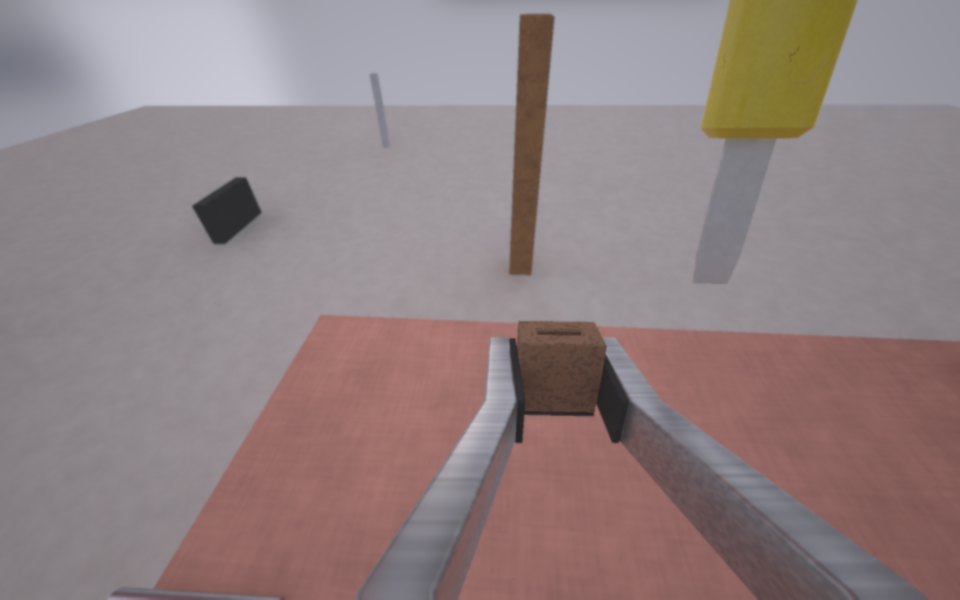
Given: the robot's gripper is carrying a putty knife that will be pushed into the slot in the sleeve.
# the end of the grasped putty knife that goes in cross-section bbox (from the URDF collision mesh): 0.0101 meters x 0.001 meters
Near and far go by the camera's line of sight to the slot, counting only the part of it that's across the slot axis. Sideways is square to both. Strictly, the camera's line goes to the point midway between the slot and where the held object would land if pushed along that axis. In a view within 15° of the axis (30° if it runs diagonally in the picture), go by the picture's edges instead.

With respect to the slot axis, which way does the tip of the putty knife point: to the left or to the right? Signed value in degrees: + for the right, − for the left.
+1
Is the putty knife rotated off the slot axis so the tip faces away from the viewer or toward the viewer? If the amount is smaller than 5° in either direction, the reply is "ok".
ok
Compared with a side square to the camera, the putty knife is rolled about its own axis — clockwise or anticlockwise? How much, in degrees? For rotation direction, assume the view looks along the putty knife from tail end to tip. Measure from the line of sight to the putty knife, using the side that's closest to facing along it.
30° anticlockwise
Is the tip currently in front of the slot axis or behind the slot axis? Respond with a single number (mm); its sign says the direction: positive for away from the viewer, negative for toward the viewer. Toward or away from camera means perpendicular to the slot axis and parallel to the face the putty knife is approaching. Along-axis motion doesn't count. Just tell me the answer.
+21.8
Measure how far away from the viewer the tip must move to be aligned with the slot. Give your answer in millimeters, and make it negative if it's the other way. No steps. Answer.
-21.8
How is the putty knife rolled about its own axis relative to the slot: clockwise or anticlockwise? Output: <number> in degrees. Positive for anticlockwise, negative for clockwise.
-3
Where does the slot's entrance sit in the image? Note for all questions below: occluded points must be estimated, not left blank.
(560, 331)
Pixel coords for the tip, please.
(709, 283)
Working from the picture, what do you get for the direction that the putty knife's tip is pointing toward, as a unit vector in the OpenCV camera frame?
[0.01, 0.91, 0.42]
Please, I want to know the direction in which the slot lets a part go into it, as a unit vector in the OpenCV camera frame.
[0.00, 0.90, 0.44]
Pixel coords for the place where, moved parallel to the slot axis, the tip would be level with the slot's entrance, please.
(698, 321)
